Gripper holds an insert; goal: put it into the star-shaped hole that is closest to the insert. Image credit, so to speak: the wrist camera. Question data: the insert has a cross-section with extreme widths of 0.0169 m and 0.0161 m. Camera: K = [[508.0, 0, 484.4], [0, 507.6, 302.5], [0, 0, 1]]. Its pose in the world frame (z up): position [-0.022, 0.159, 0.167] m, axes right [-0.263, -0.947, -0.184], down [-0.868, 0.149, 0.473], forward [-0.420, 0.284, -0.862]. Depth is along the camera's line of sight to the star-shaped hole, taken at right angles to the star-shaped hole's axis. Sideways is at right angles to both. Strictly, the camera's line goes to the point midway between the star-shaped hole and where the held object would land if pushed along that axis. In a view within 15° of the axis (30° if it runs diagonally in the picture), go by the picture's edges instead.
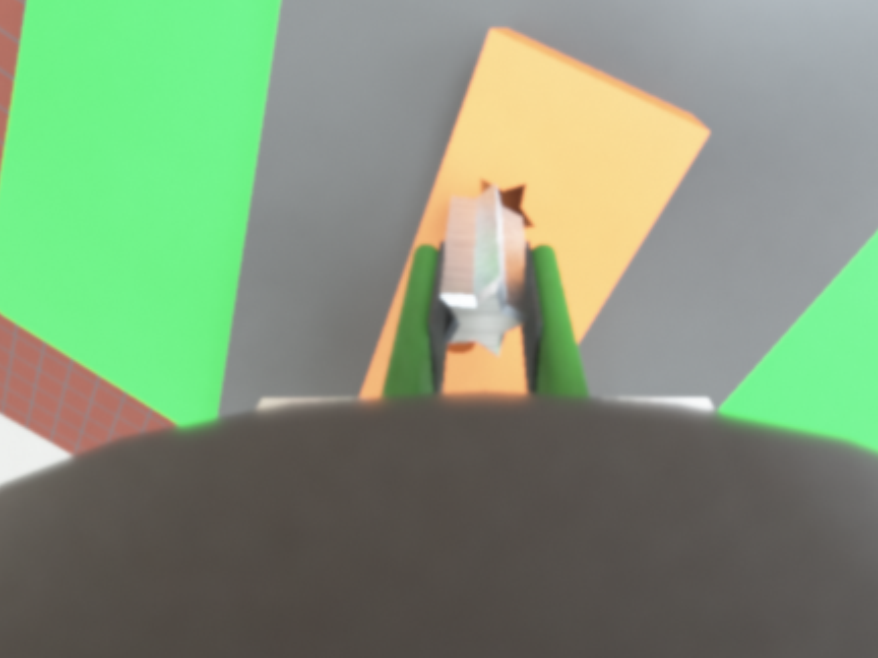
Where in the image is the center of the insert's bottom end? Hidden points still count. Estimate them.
(483, 215)

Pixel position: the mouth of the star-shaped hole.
(500, 211)

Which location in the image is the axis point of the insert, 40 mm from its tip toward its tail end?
(482, 318)

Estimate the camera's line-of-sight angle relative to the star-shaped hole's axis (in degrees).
20 degrees

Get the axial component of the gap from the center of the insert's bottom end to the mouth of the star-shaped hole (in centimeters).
0.40 cm

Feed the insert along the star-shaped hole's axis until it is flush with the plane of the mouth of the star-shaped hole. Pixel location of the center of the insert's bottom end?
(486, 209)

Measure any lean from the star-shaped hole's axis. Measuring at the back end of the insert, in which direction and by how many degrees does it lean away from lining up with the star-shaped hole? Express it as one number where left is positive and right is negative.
-12°

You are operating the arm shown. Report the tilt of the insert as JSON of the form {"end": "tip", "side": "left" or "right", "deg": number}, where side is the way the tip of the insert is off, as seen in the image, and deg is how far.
{"end": "tip", "side": "left", "deg": 12}

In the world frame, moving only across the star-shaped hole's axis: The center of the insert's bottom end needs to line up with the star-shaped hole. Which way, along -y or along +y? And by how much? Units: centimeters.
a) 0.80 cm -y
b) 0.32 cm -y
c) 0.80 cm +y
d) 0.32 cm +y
b

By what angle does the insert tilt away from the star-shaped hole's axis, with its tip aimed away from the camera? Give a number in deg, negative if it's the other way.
-1

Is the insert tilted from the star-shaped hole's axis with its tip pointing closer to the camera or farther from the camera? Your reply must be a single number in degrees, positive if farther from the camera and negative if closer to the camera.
-1

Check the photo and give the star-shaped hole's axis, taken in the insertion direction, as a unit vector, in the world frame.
[0.00, 0.00, -1.00]

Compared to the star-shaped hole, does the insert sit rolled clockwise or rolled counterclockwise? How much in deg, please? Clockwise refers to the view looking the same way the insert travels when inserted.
counterclockwise, 21 degrees

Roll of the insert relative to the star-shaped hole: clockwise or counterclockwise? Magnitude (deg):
counterclockwise, 21 degrees
